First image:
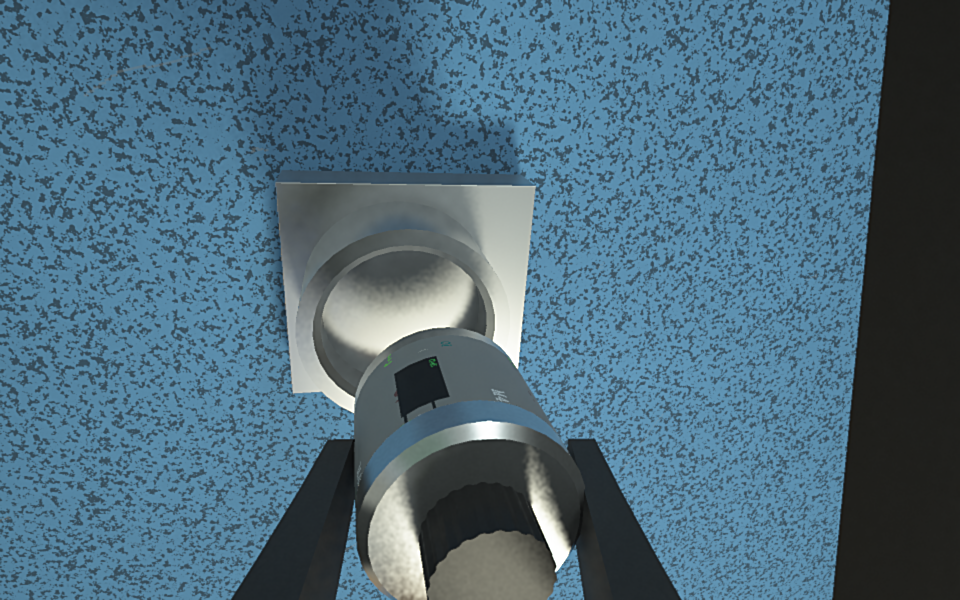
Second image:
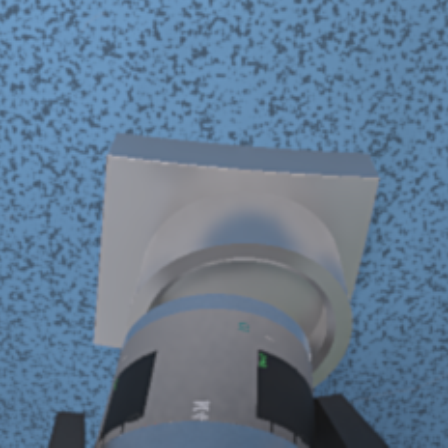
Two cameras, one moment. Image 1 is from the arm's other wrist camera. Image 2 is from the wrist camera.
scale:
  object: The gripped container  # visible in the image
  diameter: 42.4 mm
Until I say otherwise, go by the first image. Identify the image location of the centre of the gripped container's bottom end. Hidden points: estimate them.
(439, 402)

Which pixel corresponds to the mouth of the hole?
(406, 332)

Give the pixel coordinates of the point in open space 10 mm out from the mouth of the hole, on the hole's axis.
(410, 349)

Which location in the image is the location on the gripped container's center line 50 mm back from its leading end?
(481, 543)

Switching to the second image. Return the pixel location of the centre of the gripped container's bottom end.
(215, 355)

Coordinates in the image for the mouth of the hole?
(239, 335)

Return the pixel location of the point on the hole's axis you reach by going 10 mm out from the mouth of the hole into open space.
(238, 359)

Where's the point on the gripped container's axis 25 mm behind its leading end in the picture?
(207, 437)

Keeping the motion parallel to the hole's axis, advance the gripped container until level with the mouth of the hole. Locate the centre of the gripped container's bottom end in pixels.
(219, 304)

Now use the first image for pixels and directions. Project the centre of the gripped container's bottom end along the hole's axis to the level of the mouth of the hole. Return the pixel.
(429, 361)

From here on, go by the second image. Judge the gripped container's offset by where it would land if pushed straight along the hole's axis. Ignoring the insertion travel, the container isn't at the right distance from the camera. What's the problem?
It's too close to the camera.

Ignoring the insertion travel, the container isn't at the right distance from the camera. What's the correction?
Move it farther from the camera.

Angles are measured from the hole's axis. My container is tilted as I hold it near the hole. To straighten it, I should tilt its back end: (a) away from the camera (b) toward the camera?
b

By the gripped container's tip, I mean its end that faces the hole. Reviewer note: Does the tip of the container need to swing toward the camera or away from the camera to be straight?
The tip needs to swing 4.5° away from the camera.

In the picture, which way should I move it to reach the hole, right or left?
right

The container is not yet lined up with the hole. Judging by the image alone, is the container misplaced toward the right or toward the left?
Toward the left
